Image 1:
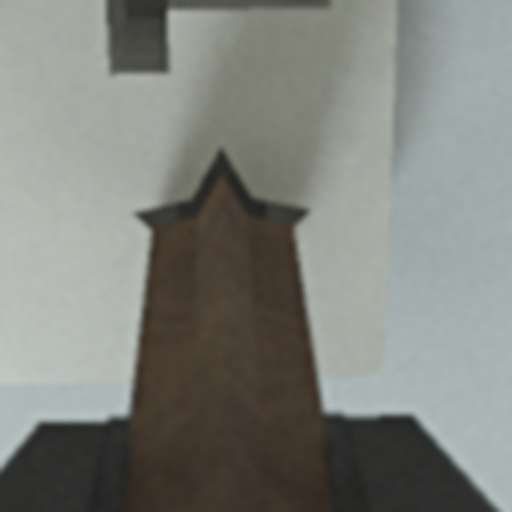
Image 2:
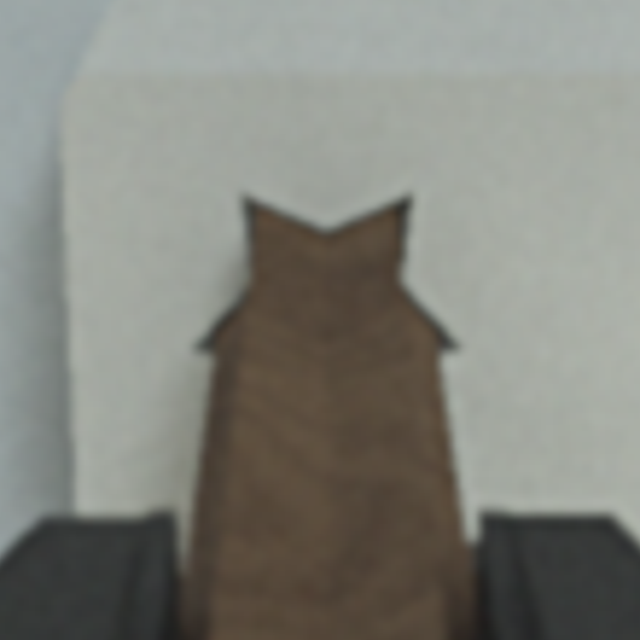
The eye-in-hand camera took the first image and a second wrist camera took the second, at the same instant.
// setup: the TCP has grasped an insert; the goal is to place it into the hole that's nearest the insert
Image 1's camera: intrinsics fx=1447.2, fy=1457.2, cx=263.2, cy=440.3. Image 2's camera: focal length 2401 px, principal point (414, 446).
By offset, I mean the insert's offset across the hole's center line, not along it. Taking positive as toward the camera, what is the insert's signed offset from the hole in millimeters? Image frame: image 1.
-1 mm

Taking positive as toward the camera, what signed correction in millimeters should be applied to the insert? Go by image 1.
+1 mm

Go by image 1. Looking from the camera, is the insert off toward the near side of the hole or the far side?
Far side
